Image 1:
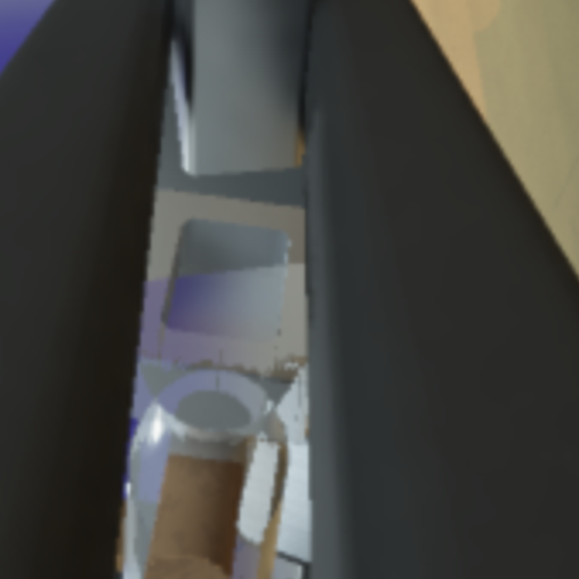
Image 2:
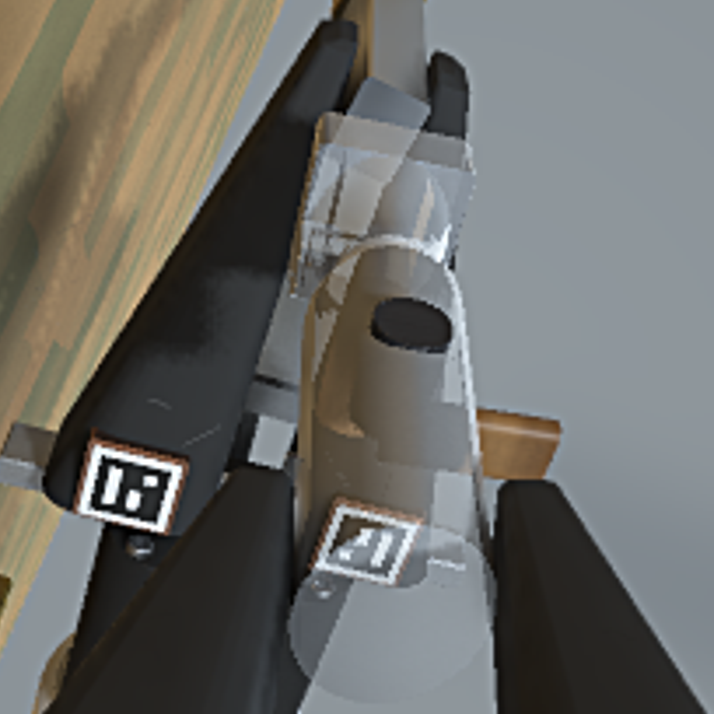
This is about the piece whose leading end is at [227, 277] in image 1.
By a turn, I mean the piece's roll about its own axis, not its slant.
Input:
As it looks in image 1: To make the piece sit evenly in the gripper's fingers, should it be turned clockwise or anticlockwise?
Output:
clockwise
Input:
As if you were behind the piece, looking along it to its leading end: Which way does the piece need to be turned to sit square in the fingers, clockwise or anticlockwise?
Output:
anticlockwise
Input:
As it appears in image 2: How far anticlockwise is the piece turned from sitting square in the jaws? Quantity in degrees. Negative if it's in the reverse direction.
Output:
-11.6
